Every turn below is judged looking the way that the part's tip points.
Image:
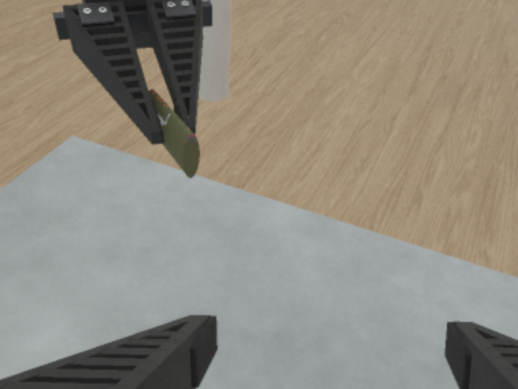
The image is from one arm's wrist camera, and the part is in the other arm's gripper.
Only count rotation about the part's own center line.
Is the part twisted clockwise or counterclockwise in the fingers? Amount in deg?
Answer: 10 degrees counterclockwise

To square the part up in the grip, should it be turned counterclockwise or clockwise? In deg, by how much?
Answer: 10 degrees clockwise
